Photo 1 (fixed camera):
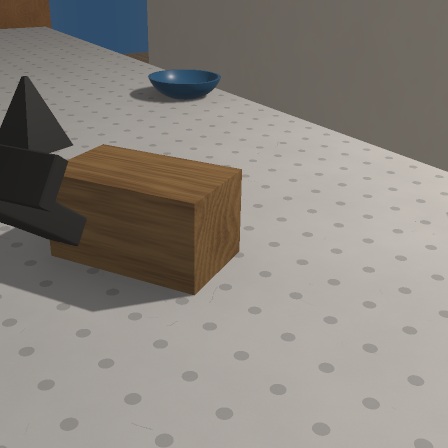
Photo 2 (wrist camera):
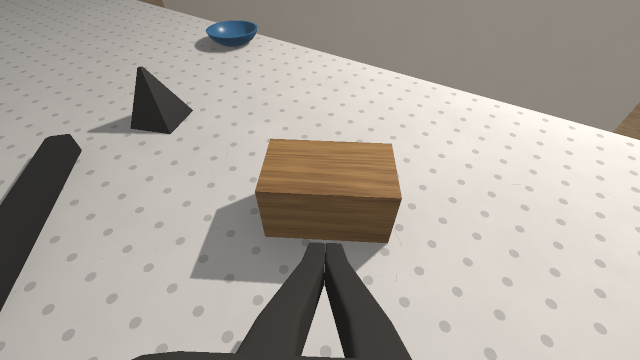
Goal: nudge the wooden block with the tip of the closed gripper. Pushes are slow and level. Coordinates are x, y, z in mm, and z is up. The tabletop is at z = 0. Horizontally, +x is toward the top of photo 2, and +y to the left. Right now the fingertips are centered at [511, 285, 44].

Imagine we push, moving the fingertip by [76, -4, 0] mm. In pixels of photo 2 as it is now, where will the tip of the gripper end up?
[329, 163]

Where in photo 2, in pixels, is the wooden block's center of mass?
[328, 190]

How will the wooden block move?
It slides along with almost no turn.
